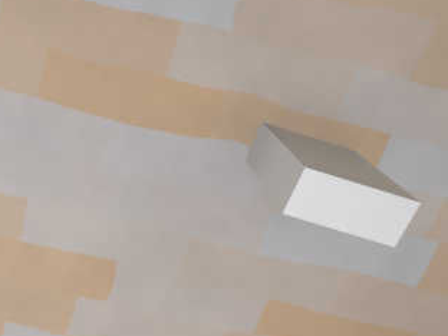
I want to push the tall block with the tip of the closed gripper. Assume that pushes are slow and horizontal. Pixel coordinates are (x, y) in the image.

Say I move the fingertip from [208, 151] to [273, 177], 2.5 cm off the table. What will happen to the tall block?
It slides, and turns counterclockwise by about 20° (seen from above).
